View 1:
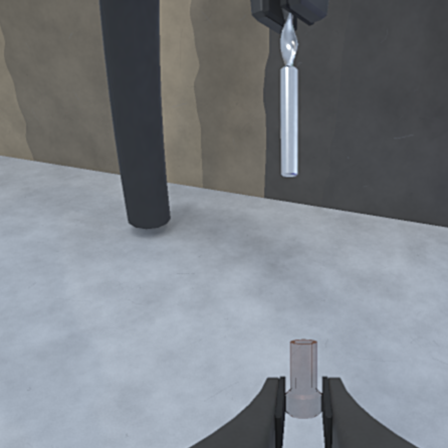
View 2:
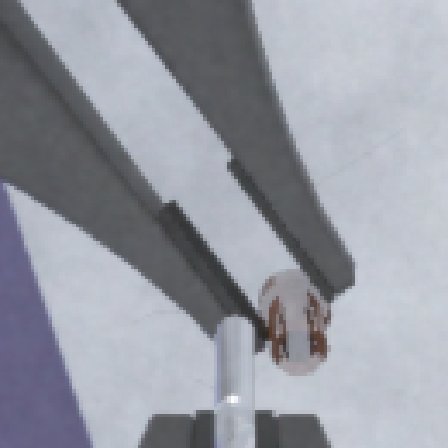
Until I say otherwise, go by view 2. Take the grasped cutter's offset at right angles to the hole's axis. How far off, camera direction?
20.2 mm too close to the camera.
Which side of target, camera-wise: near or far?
Near.
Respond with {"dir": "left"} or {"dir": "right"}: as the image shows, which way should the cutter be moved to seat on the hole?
{"dir": "right"}
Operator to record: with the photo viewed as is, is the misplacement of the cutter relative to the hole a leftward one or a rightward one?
Leftward
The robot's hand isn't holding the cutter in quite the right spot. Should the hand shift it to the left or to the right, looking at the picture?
It should shift it to the right.
